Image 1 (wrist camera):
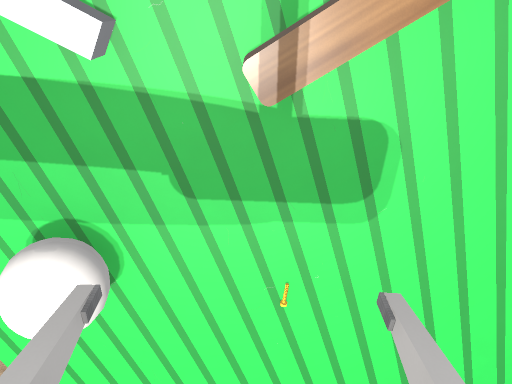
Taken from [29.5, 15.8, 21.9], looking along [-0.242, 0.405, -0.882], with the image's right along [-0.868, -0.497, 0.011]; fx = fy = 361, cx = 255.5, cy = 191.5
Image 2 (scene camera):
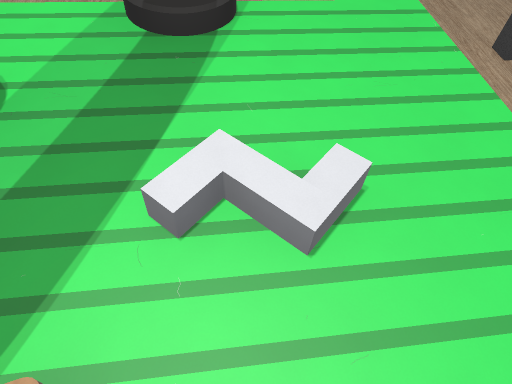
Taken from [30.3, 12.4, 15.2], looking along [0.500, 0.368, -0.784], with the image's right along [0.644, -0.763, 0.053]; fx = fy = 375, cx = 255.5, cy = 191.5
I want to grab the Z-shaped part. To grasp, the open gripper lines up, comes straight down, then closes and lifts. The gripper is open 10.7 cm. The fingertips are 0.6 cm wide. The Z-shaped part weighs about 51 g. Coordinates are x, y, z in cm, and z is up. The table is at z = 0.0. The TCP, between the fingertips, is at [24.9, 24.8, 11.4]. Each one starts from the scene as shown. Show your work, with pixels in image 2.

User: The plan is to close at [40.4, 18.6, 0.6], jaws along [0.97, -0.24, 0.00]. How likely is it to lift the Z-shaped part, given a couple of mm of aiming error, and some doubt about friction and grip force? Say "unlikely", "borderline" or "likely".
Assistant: Open fingertips: [179, 242] and [350, 148]
Their height above the table: 0.6 cm
Way in: clear.
The fingers overlap it by 1.5 cm from their tips.
Width at the pads: 5.3 cm
Once gripped, the pads press on it about 5° from head-on.
Weight: about 51 g
Center of mass: [260, 188], 1.0 cm horizontally from the middle of where it's gripped
The pads can hold that.
Answer: likely

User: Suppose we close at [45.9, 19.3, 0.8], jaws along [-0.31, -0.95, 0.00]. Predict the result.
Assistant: Open fingertips: [274, 77] and [392, 190]
Their height above the table: 0.8 cm
Way in: clear.
Between the pads: nothing. They close 0.4 cm to the side of it.
Answer: The fingers miss it, and close on air.

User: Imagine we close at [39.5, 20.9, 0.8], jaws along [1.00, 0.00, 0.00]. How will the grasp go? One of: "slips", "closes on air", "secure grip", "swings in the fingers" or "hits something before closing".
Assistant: Open fingertips: [146, 242] and [292, 122]
Their height above the table: 0.8 cm
Way in: clear.
The fingers overlap it by 1.3 cm from their tips.
Width at the pads: 5.1 cm
Once gripped, the pads press on it about 5° from head-on.
Weight: about 51 g
Center of mass: [260, 188], 2.4 cm horizontally from the middle of where it's gripped
The pads can hold that.
Answer: secure grip

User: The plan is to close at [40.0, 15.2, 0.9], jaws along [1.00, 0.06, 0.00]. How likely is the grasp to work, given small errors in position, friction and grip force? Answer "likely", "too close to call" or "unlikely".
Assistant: Open fingertips: [260, 324] and [379, 163]
Their height above the table: 0.9 cm
Way in: clear.
The fingers overlap it by 1.2 cm from their tips.
They meet a corner or a slope.
That's too steep for friction to hold.
Answer: unlikely

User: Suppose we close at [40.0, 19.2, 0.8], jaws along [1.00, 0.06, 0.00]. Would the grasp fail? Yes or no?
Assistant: Open fingertips: [187, 262] and [317, 129]
Their height above the table: 0.8 cm
Way in: clear.
The fingers overlap it by 1.3 cm from their tips.
Width at the pads: 1.9 cm
Once gripped, the pads press on it head-on.
Weight: about 51 g
Center of mass: [260, 188], 0.2 cm horizontally from the middle of where it's gripped
The pads can hold that.
Answer: No
